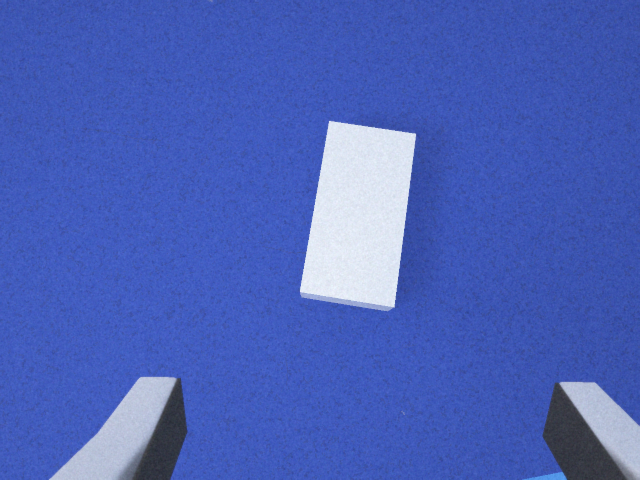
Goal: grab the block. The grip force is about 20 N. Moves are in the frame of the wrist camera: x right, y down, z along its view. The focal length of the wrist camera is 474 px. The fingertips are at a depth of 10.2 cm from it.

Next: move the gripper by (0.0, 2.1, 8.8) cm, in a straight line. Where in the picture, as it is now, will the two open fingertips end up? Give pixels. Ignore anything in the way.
(247, 380) and (442, 382)

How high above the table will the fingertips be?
-0.2 cm

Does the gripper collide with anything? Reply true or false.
true

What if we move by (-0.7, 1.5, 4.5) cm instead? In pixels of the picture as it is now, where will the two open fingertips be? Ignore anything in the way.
(203, 402) and (456, 405)

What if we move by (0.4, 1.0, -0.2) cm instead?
(202, 454) and (571, 459)

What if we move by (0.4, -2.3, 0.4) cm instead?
(206, 295) and (557, 299)

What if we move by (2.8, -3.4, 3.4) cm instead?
(315, 245) and (588, 248)
